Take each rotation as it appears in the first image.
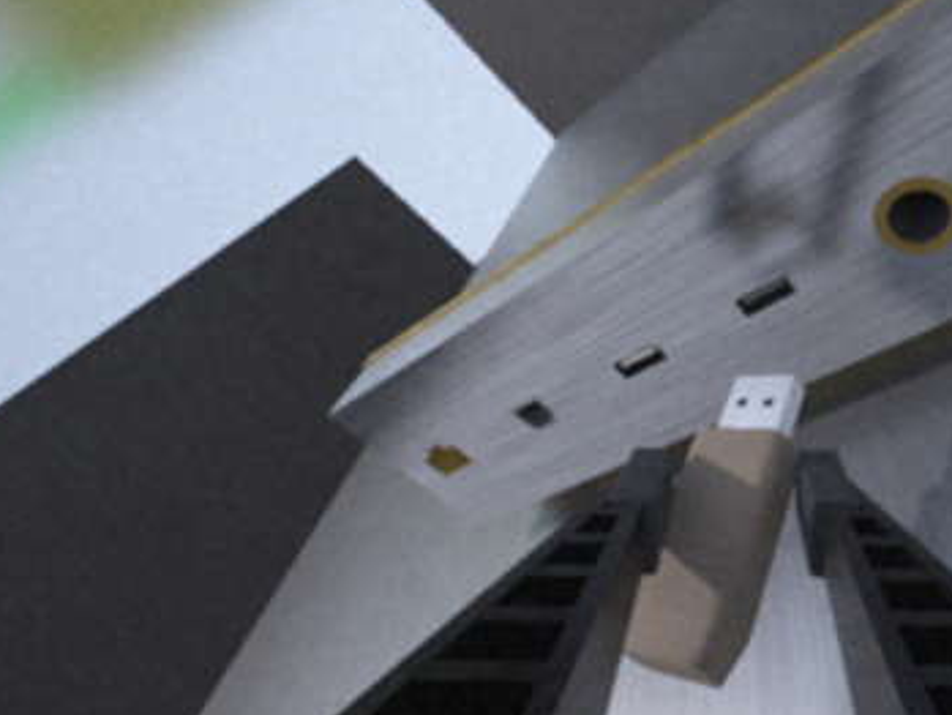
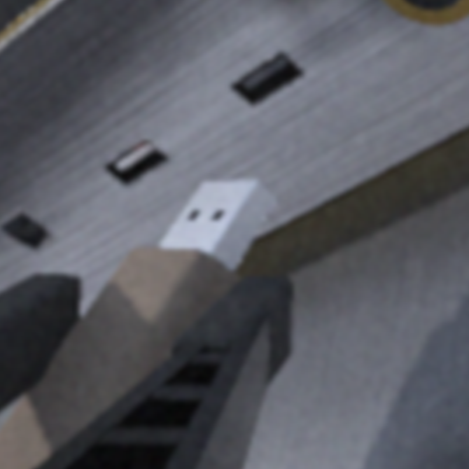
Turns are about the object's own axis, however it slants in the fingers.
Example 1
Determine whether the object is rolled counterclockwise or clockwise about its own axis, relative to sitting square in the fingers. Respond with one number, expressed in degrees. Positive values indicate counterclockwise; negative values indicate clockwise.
30
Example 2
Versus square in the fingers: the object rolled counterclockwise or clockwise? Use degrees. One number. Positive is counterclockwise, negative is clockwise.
30
